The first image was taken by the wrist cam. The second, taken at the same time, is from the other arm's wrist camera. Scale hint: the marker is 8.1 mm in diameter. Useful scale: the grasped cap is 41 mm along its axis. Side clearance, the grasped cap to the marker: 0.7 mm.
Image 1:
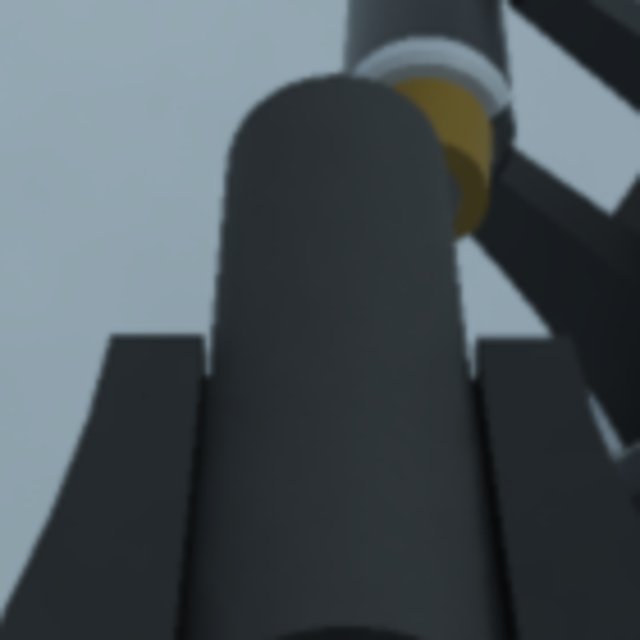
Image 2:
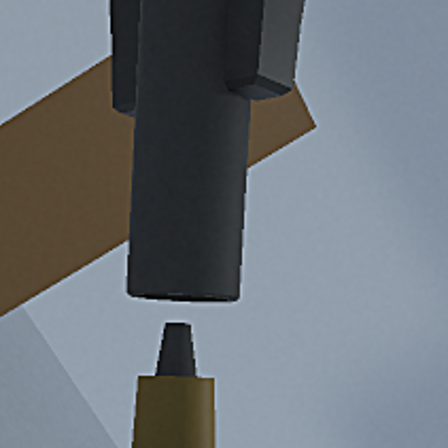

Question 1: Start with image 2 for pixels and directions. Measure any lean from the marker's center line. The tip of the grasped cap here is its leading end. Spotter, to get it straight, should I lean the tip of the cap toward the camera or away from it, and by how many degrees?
Toward the camera, 3°

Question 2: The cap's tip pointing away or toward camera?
away

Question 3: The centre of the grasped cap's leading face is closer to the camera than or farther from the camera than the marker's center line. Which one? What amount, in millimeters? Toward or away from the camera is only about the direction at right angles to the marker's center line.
7.9 mm farther
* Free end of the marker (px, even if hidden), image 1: (427, 240)
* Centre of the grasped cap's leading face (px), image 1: (335, 169)
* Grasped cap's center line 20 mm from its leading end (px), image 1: (339, 395)
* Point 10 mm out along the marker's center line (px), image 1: (427, 340)
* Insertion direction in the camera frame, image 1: [0.04, -0.36, 0.93]
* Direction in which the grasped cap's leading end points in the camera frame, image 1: [-0.01, -0.38, 0.93]
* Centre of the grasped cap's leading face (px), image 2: (182, 298)
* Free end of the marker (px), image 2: (177, 323)
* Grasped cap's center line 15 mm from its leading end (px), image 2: (190, 151)
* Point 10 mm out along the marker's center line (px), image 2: (181, 218)
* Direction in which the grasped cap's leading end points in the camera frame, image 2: [-0.05, 1.00, 0.07]
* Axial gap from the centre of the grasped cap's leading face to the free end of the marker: 3.3 mm
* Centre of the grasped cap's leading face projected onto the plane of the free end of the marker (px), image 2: (181, 330)
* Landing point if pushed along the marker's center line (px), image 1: (337, 140)
